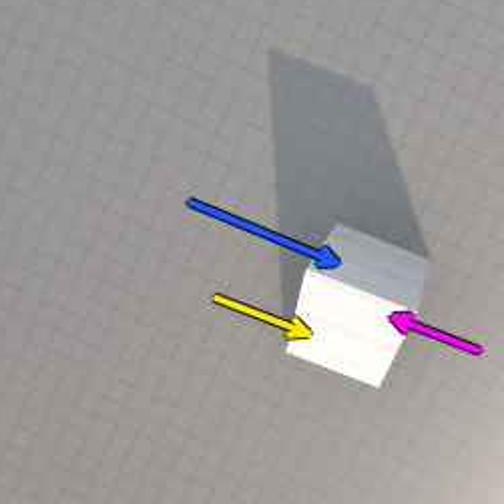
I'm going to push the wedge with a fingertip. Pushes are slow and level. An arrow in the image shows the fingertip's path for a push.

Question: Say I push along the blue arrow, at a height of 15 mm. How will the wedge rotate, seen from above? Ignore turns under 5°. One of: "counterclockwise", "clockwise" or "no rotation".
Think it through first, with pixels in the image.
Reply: The push goes from [190, 202] to [336, 262].
In the image, it goes mostly right.
The center of mass is at [358, 303].
The push's line passes above the center of mass.
Pushing right, above the center of mass, turns it clockwise.
Answer: clockwise
